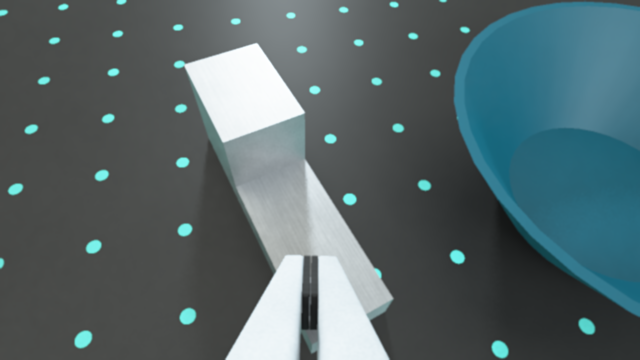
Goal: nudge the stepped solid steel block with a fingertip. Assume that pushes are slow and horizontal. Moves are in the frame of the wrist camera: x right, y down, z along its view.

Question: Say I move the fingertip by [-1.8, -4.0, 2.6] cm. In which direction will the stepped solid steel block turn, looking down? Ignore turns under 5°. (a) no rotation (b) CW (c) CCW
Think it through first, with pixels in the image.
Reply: The push goes from [310, 270] to [264, 149].
In the image, it goes mostly up.
The center of mass is at [268, 167]. Projected to the push's height, it's at [266, 154].
The push's line passes through the center of mass.
Pushing up, through the center of mass, slides it with almost no turn.
Answer: a
